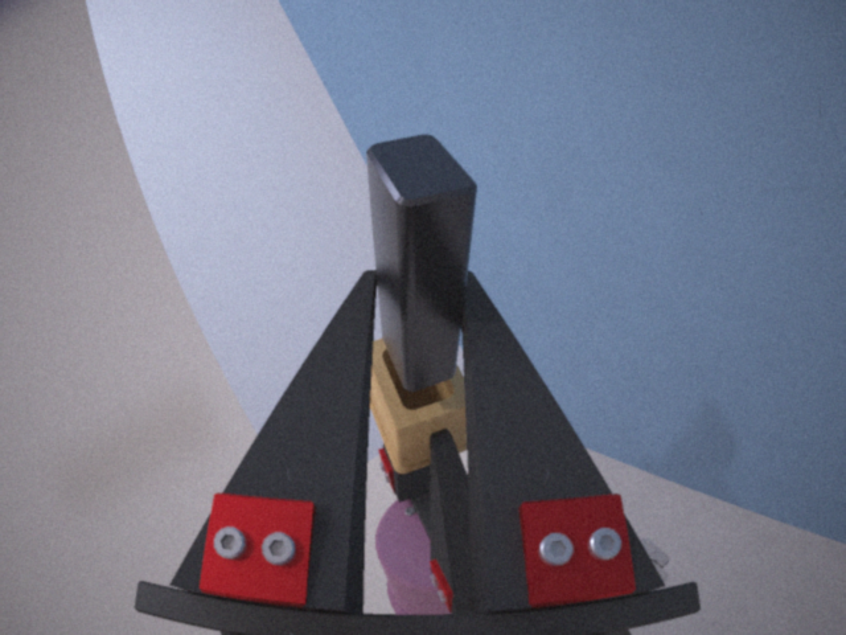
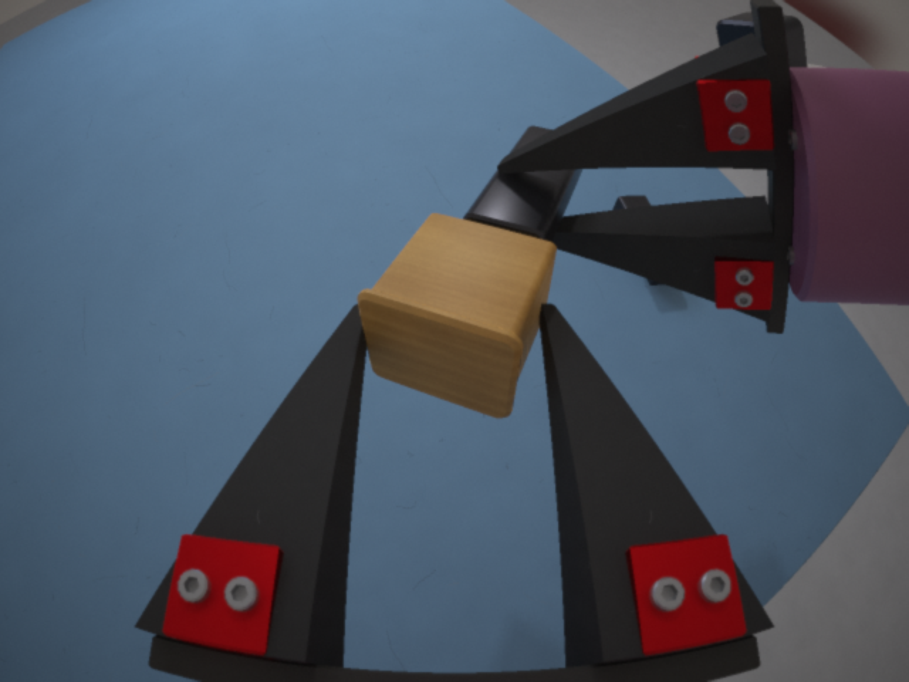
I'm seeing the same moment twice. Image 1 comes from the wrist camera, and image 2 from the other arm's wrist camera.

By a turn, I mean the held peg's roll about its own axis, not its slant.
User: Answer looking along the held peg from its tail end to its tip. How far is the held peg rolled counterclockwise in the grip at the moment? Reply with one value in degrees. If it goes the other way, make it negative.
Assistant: 21.8
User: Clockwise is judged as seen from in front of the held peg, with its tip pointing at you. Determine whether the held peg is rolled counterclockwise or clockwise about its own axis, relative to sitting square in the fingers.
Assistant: clockwise
